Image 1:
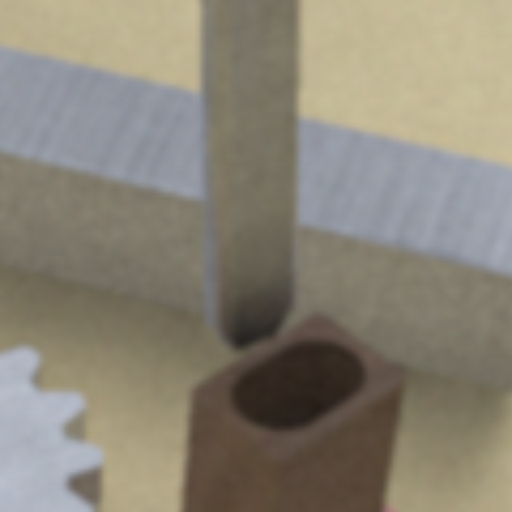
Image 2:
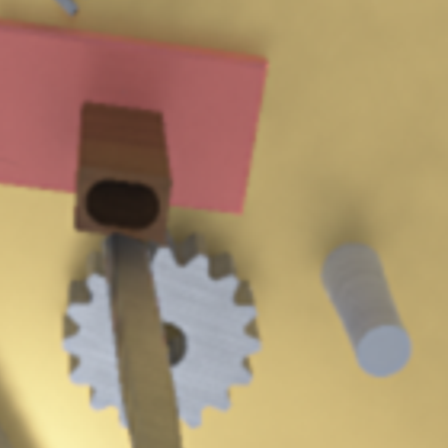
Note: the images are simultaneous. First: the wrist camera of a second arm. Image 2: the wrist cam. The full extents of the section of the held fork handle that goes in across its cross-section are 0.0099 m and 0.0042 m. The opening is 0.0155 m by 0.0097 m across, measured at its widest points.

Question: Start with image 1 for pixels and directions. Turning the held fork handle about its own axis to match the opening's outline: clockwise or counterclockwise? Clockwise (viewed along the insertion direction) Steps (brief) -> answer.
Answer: Across its leading end, its midline runs from (227, 347) to (276, 326)
Matched to the opening, that would run from (230, 351) to (272, 322)
So it's rolled about 13° clockwise
So: Counterclockwise
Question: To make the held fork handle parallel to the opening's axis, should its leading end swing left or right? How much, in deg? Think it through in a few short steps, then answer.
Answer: Leading end at (252, 336)
30 mm back along its center line: (250, 100)
If it were straight, that would be at (277, 100)
The difference has a component of 26.8 px left
At about 10.73 px/mm, that's 26.8 / 10.73 = 2.5 mm
Its tail end leans asin(2.5 / 30) = 5° that way, so its leading end points right
So: 5° left
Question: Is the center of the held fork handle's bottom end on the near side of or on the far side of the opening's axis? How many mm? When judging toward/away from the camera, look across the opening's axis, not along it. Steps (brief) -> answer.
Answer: Image 1: leading end at (252, 336), opening at (299, 384)
Image 2: leading end at (123, 240), opening at (122, 204)
Let g be the gap along the axis, d the offset away from image 1's camera, and s the offset to the right in image 1
s ≈ -5.3 mm
In image 1 it looks 4.2 mm out along the axis: 0.72 g + 0.69 d + 0.01 s = 4.2
In image 2 it looks -0.1 mm across the axis (right is positive): -0.85 d - 0.53 s = -0.1
Solving: g = 2.6 mm, d = 3.4 mm
So: 3.4 mm to the far side
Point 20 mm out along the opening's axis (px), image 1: (318, 234)
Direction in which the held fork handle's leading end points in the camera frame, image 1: [0.05, 0.64, 0.77]
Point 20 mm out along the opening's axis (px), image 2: (124, 242)
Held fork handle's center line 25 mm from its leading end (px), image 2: (133, 298)
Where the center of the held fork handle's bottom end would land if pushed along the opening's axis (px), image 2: (123, 235)
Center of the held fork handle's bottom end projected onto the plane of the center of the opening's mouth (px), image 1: (249, 355)
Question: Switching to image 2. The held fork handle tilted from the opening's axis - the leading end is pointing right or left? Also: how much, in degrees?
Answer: 3° left
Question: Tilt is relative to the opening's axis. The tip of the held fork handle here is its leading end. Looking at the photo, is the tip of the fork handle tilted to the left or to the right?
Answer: To the left.
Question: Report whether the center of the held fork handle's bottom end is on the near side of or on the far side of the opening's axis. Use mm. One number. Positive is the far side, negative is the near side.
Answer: 6.3
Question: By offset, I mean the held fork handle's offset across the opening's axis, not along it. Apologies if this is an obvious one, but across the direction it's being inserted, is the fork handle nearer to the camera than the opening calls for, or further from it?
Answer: further
